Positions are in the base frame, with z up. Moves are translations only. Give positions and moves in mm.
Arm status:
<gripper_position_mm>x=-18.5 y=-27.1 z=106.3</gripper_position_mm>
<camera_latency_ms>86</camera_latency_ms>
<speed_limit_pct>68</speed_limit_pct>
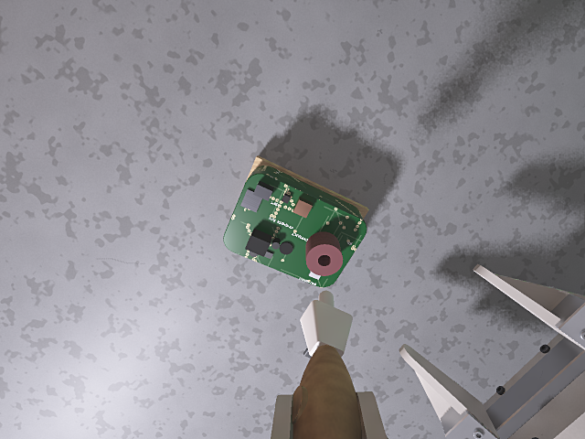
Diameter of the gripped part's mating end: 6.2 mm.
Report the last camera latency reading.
86 ms
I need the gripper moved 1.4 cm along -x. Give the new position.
x=-32.5 y=-27.1 z=106.3
